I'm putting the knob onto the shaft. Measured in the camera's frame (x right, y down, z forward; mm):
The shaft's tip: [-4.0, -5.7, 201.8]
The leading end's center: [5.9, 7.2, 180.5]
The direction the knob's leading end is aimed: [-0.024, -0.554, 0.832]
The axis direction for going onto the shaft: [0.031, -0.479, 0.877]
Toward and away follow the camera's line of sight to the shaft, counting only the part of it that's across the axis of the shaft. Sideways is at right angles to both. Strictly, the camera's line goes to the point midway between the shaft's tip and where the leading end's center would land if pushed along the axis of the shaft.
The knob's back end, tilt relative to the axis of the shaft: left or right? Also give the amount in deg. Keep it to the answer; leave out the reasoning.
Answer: 3 degrees right
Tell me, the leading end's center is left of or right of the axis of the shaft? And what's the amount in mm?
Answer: 10.7 mm right
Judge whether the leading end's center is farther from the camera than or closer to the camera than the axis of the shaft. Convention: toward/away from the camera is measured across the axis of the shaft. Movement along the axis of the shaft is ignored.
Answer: farther
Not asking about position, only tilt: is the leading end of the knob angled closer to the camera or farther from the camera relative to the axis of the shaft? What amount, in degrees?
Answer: 5 degrees closer
